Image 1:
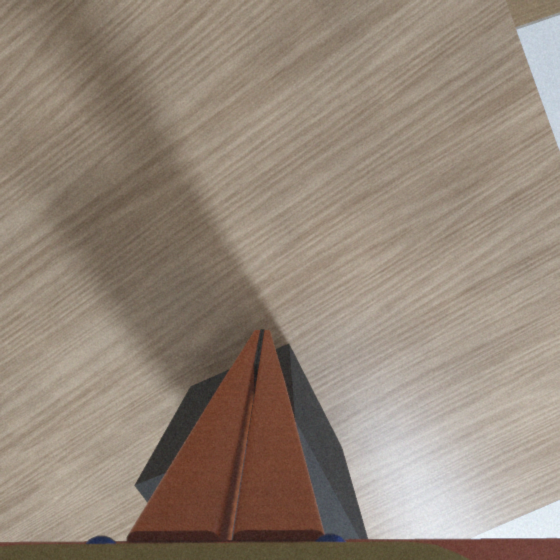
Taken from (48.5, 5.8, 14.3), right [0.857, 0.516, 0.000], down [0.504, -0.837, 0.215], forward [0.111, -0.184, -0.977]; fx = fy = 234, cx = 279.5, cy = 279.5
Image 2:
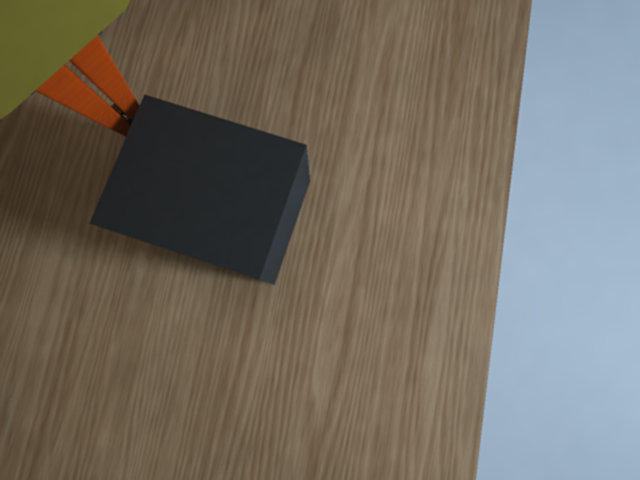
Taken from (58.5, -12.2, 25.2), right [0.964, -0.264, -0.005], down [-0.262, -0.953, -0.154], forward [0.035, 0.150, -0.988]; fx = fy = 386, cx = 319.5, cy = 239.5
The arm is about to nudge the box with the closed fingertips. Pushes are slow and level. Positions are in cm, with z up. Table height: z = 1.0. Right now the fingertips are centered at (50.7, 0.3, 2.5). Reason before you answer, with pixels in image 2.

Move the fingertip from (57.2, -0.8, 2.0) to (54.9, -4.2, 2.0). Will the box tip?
Center of mass: (216, 199)
Path: (254, 131) to (232, 189)
The push is 1.0 cm up, and the edge of the base is 3.5 cm past the center of mass.
Tipping takes table friction over about 3.5, and most tables have less.
Answer: No.
